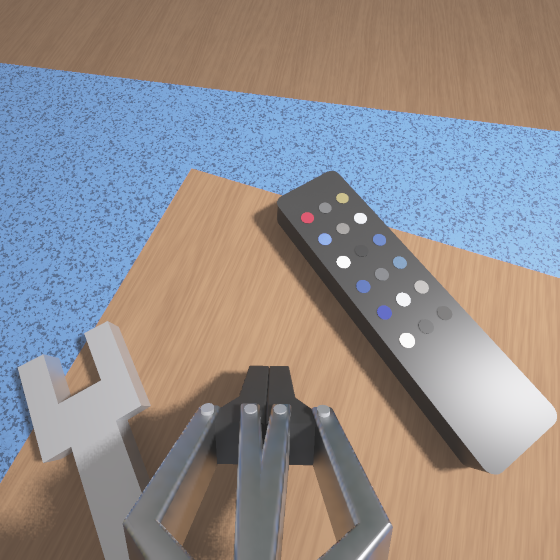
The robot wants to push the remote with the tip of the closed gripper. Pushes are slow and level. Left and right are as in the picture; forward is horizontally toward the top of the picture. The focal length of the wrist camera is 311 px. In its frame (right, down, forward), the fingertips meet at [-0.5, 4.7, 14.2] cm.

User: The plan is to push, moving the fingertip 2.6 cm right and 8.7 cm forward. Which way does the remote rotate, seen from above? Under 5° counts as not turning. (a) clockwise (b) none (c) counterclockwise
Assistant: a

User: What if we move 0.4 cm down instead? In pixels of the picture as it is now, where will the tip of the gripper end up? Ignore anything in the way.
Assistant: [269, 383]
